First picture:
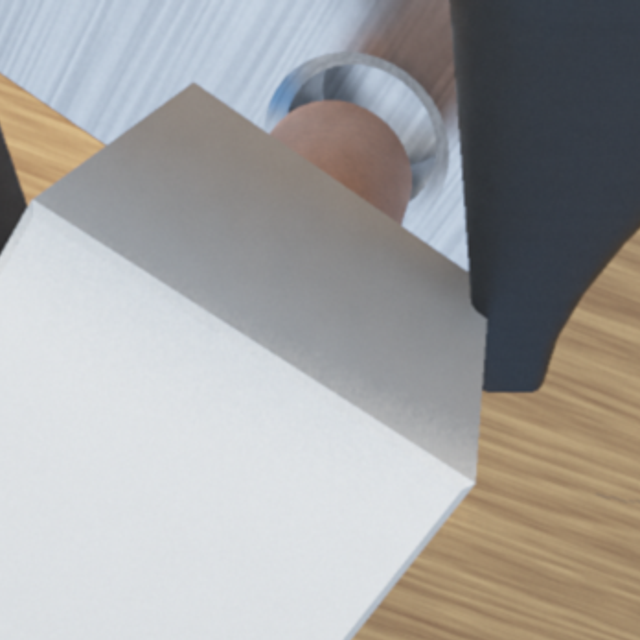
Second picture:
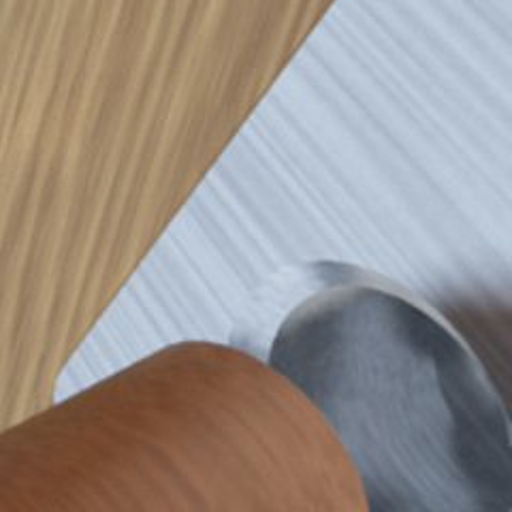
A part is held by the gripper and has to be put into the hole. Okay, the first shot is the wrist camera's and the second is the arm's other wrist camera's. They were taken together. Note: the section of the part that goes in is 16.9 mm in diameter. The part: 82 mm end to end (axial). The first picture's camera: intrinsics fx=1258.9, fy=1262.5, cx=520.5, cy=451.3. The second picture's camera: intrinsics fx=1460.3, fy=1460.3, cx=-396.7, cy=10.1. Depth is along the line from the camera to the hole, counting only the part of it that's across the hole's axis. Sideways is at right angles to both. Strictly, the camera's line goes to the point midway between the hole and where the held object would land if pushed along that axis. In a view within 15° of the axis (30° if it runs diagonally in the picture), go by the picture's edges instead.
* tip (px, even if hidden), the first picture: (338, 173)
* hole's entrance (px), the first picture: (356, 147)
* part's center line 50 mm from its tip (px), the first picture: (252, 328)
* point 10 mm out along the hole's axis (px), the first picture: (333, 179)
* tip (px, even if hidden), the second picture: (261, 459)
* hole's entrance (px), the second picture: (357, 433)
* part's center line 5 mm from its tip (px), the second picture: (208, 491)
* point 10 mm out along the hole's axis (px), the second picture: (240, 465)
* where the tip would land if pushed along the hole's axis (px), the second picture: (356, 433)
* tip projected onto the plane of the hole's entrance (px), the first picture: (356, 148)
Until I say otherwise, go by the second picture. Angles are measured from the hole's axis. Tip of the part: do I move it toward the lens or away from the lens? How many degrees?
Toward the lens, 2°
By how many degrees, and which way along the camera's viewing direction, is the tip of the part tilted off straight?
2° away from the camera
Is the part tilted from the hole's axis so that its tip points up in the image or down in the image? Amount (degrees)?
up, 11 degrees
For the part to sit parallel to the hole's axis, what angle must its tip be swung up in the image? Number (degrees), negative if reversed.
-11
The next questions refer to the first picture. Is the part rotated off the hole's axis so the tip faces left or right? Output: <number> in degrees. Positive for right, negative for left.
-8
